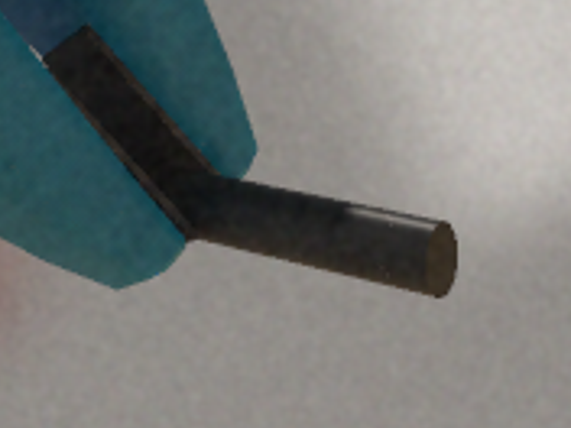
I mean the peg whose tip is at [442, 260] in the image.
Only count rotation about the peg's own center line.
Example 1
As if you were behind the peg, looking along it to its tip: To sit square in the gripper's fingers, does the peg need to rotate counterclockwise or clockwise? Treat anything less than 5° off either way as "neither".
Clockwise
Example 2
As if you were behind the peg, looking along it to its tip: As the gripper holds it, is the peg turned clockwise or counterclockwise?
Counterclockwise
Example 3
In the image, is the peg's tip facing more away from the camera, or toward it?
Toward
